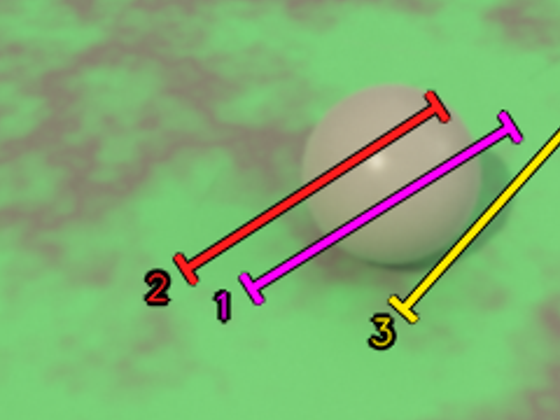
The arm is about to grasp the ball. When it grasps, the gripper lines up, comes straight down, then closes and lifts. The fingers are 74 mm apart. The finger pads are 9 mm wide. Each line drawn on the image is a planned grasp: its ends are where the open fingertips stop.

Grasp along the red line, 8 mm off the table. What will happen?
A finger catches its edge, and pushes it aside.
